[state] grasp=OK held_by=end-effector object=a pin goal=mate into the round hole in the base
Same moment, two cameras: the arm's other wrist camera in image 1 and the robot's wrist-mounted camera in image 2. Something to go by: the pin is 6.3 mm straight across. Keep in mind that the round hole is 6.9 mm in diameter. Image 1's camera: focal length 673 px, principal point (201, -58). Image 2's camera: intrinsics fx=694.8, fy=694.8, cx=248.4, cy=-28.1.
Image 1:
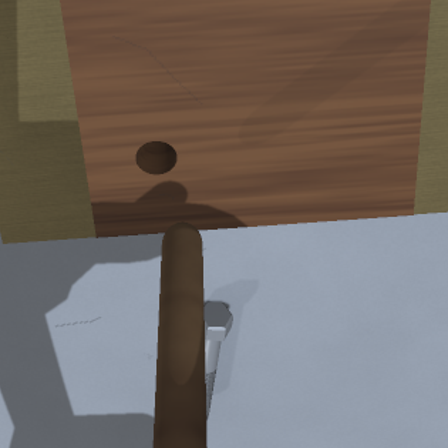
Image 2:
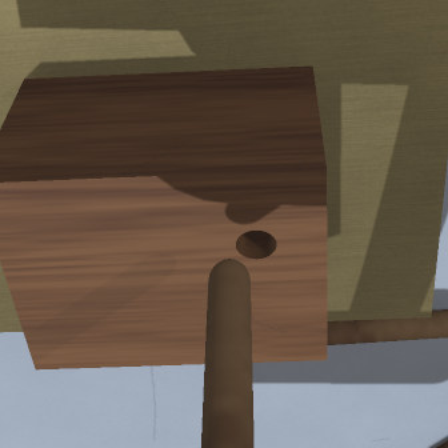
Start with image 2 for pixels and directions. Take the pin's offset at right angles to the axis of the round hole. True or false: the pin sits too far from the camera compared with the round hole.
False
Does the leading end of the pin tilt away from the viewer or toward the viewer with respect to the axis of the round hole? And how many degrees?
Away, 3°
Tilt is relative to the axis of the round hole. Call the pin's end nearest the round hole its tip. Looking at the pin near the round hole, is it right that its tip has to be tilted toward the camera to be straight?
Yes
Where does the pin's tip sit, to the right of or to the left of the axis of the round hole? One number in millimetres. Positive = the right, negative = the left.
-4
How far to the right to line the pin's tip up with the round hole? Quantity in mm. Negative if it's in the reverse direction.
4
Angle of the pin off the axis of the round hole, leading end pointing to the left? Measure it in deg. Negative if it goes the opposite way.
1
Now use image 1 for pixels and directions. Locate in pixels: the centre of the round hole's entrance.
(156, 158)
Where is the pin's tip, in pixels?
(182, 228)
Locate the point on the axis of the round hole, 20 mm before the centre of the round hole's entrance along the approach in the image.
(152, 255)
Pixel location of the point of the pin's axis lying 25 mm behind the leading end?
(180, 391)
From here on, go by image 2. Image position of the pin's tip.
(229, 265)
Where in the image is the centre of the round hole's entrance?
(256, 244)
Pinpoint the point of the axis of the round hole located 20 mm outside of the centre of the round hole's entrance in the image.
(257, 359)
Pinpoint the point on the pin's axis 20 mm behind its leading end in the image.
(228, 392)
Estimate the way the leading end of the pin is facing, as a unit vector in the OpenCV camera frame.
[-0.02, -0.43, 0.90]
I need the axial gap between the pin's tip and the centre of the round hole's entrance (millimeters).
9 mm
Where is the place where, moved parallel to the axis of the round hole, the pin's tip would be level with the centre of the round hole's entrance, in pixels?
(231, 218)
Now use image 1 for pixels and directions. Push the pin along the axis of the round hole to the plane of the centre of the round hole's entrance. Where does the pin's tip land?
(181, 186)
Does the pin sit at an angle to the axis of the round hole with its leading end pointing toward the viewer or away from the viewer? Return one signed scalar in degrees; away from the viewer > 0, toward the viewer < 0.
-3
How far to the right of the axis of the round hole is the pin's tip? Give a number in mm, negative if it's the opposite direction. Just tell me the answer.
4
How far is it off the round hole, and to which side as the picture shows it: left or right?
4 mm to the right
